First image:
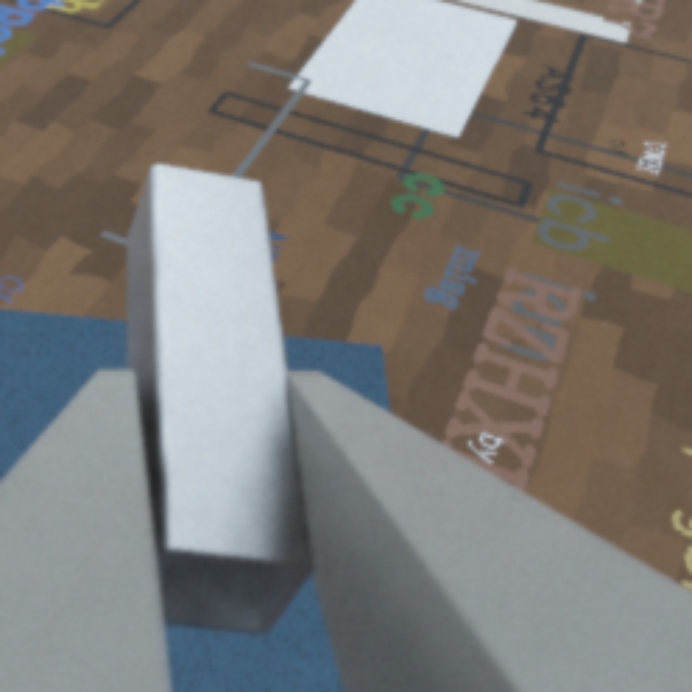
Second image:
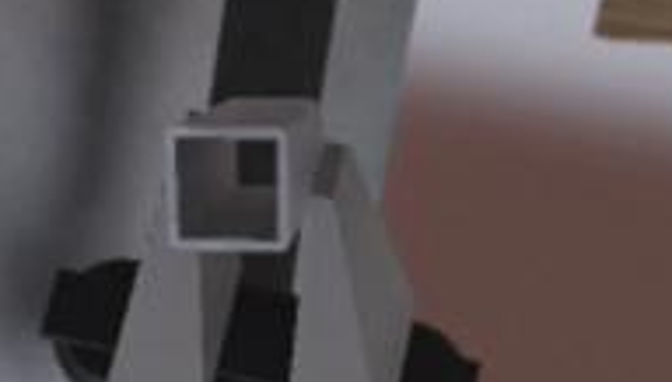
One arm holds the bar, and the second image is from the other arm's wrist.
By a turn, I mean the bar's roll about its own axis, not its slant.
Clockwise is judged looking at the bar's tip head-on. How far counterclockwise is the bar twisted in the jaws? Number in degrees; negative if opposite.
12
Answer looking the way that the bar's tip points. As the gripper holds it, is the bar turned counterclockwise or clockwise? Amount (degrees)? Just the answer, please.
12 deg clockwise
